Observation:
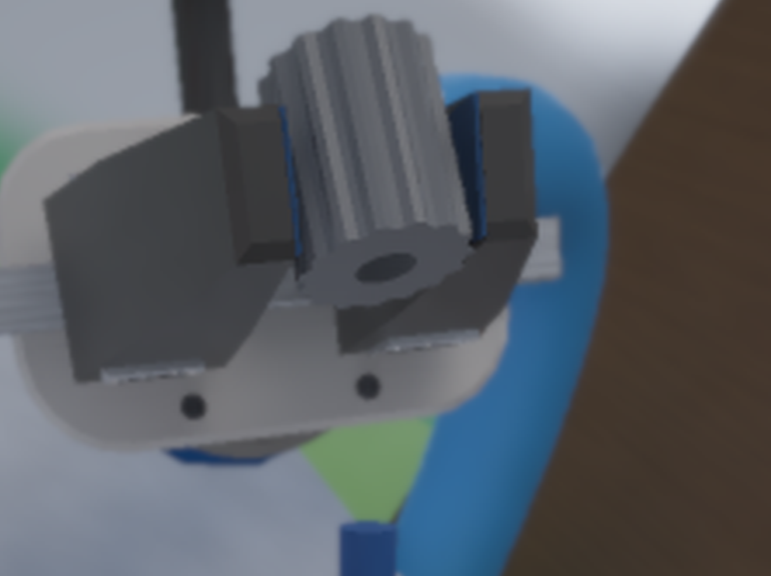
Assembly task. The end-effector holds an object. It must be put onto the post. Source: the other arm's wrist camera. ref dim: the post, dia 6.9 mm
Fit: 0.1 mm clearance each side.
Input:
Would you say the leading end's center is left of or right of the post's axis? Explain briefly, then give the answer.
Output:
Leading end at [385, 268], post at [367, 526]
Gap along the axis ≈ 28.1 mm
Pushed straight on, it lands at [382, 517]
Its miss has a component of 14.0 px right
Scale that way ≈ 8.3 px/mm
Offset = 14.0 / 8.3 = 1.7 mm
Answer: Right
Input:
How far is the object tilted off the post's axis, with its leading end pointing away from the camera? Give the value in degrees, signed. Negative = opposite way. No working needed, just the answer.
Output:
-21
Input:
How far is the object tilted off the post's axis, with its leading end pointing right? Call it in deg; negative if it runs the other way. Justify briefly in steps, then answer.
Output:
Leading end at [385, 268]
20 mm back along its center line: [348, 95]
If it were straight, that would be at [388, 63]
The difference has a component of 40.3 px left
At about 9.13 px/mm, that's 40.3 / 9.13 = 4.4 mm
Its tail end leans asin(4.4 / 20) = 13° that way, so its leading end points right
Answer: 13
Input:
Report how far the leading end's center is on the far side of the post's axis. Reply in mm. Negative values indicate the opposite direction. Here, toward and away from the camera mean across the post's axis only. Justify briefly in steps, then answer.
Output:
Leading end at [385, 268], post at [367, 526]
Gap along the axis ≈ 28.1 mm
Pushed straight on, it lands at [382, 517]
Its miss has a component of 9.4 px farther from the camera
Scale that way ≈ 1.6 px/mm
Offset = 9.4 / 1.6 = 5.9 mm
Answer: 5.9
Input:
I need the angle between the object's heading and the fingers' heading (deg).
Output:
73°
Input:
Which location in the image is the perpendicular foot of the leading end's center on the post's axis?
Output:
[370, 266]
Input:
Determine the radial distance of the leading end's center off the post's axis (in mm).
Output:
6.1 mm
